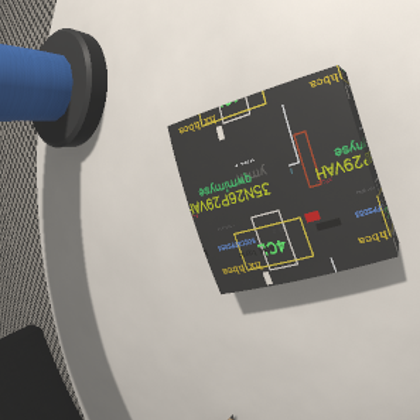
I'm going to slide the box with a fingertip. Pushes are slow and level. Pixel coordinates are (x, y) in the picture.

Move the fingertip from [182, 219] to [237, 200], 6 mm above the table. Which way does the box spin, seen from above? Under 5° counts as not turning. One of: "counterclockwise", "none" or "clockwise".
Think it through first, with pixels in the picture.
In the picture, it goes mostly right.
The center of mass is at [278, 187]. Projected to the push's height, it's at [282, 185].
The push's line passes through the center of mass.
Pushing right, through the center of mass, slides it with almost no turn.
Answer: none
